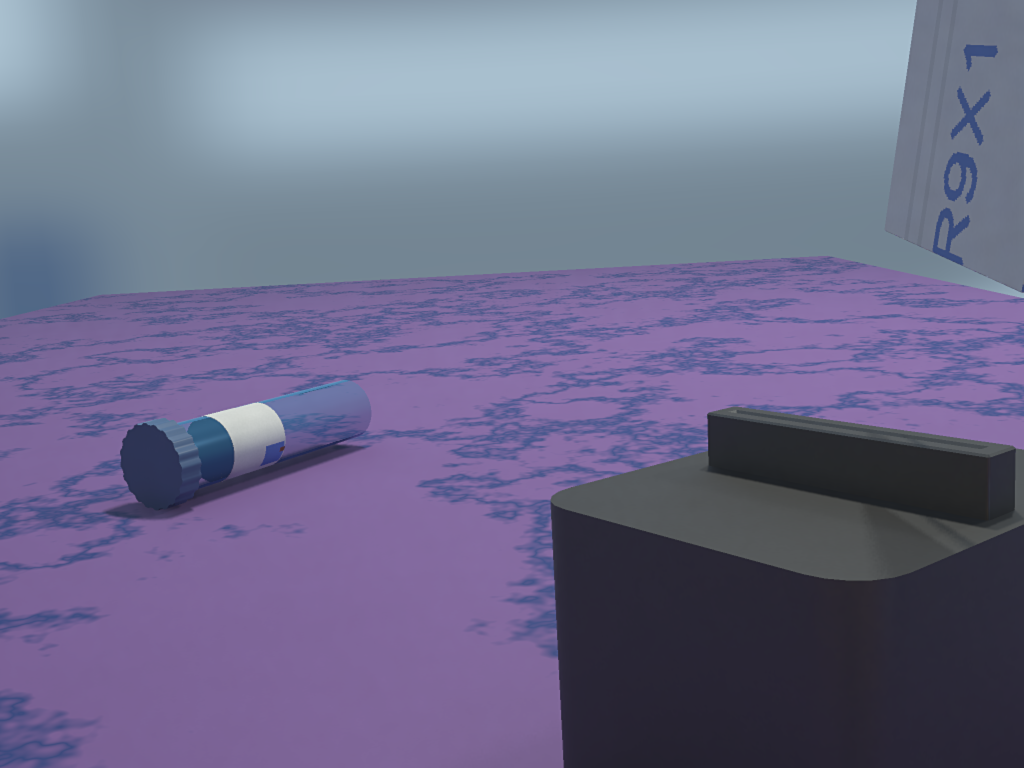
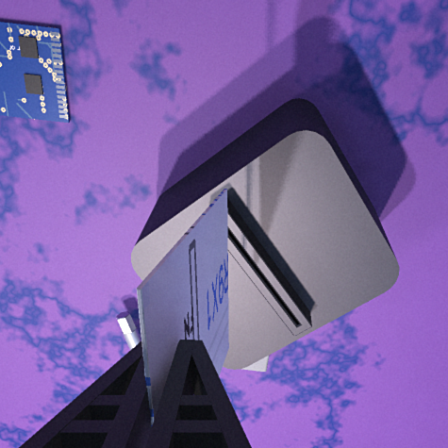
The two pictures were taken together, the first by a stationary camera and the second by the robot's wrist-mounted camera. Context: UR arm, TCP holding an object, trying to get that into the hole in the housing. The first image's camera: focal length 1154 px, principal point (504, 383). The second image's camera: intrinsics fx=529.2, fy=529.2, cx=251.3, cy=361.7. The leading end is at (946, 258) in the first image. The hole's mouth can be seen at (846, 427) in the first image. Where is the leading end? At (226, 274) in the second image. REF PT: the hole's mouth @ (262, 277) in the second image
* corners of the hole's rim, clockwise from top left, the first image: (736, 412), (740, 411), (977, 445), (973, 447)
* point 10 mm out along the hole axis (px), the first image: (845, 375)
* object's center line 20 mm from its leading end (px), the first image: (965, 138)
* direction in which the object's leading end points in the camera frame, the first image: [-0.04, 0.95, 0.29]
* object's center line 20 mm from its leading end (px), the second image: (216, 296)
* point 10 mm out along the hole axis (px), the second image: (261, 289)
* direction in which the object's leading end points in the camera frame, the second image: [0.12, -0.47, 0.87]
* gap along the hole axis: 32.3 mm
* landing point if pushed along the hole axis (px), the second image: (232, 234)
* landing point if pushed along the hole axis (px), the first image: (944, 443)
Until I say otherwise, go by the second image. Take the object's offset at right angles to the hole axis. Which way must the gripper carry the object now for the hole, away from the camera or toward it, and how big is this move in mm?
Away from the camera, 16.7 mm.
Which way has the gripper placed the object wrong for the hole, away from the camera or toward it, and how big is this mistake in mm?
Toward the camera, 16.7 mm.
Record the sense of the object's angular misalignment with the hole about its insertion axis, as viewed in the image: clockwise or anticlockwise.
clockwise
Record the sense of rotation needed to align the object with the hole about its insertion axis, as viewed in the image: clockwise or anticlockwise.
anticlockwise
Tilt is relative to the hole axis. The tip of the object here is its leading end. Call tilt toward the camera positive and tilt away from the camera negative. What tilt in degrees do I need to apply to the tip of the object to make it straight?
+8°
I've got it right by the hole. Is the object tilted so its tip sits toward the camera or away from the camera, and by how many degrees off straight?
Tip away from the camera, 8°
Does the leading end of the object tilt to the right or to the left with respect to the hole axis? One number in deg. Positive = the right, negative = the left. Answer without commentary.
6
